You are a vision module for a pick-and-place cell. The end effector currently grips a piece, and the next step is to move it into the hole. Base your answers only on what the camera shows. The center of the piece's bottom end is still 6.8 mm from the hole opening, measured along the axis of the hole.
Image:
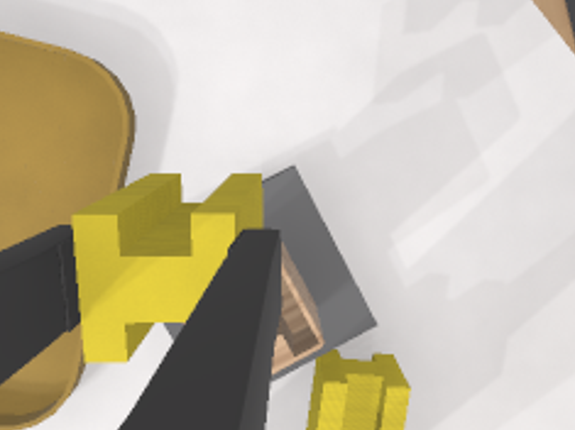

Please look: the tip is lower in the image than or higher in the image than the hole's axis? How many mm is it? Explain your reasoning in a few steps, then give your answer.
Tip at [208, 227], hole at [250, 325]
Gap along the axis ≈ 6.8 mm
Pushed straight in, it lands at [210, 223]
Its miss has a component of 102.8 px toward the top of the picture
Scale that way ≈ 2.59 px/mm
Offset = 102.8 / 2.59 = 39.7 mm
Answer: higher, 39.7 mm
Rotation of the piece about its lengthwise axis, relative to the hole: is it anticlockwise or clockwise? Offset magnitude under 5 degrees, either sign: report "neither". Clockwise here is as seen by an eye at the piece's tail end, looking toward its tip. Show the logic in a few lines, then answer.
Across its tip, its midline runs from [153, 227] to [263, 226]
Matched to the hole, that would run from [160, 250] to [256, 203]
So it's rolled about 27° clockwise
Answer: clockwise
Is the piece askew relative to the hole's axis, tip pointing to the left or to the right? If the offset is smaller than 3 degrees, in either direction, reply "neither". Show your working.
Tip at [208, 227]
50 mm back along its center line: [173, 271]
If it were straight, that would be at [188, 257]
The difference has a component of 15.7 px to the left
At about 3.77 px/mm, that's 15.7 / 3.77 = 4.2 mm
Its tail end leans asin(4.2 / 50) = 5° that way, so its tip points to the right
Answer: right
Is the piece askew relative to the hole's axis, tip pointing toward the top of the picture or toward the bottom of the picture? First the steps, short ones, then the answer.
Tip at [208, 227]
50 mm back along its center line: [173, 271]
If it were straight, that would be at [188, 257]
The difference has a component of 13.5 px toward the bottom of the picture
At about 3.56 px/mm, that's 13.5 / 3.56 = 3.8 mm
Its tail end leans asin(3.8 / 50) = 4° that way, so its tip points toward the top of the picture
Answer: up
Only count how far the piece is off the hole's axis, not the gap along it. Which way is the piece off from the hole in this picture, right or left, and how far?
Left, 13.6 mm
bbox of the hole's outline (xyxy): [184, 261, 314, 388]
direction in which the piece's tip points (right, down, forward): [-0.07, -0.20, 0.98]
